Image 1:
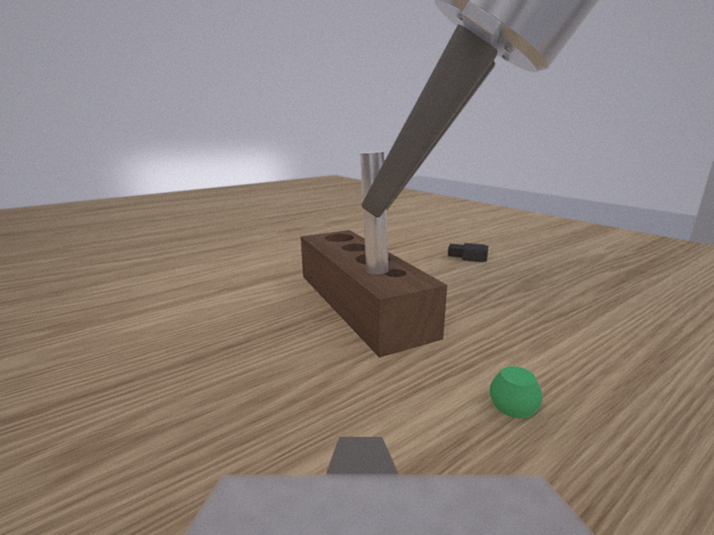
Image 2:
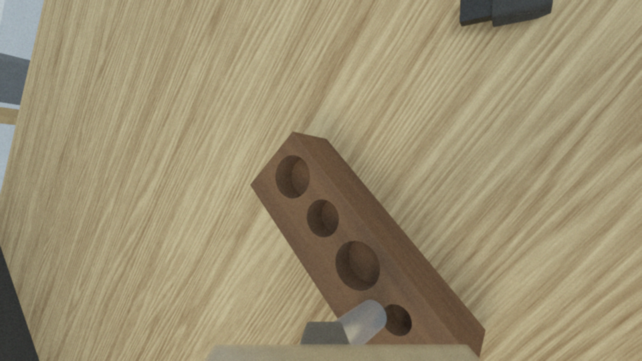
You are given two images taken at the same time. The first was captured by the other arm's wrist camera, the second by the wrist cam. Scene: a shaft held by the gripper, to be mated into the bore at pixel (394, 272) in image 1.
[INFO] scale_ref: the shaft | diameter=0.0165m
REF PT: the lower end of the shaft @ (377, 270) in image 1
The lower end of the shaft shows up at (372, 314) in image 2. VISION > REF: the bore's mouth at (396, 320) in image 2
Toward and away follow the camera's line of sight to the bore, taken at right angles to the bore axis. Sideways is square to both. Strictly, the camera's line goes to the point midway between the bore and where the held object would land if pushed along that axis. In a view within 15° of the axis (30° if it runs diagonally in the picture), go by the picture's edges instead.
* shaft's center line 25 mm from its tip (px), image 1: (375, 238)
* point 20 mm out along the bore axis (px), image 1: (395, 247)
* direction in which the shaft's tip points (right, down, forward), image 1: [0.06, 0.94, 0.33]
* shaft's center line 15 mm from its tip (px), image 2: (359, 324)
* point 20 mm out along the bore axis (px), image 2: (382, 335)
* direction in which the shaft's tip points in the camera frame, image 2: [0.58, 0.01, 0.81]
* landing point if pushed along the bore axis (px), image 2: (373, 314)
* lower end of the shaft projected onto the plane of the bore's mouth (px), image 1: (377, 271)
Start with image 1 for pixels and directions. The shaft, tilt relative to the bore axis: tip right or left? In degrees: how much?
right, 3.1 deg
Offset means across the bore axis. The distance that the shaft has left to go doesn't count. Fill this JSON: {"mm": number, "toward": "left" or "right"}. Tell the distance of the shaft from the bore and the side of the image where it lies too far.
{"mm": 13.0, "toward": "left"}
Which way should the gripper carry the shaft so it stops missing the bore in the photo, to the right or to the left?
It should carry it to the right.
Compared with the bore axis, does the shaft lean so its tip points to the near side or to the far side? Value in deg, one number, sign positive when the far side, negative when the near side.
-1.1
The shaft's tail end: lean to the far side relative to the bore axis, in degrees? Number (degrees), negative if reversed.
1.1
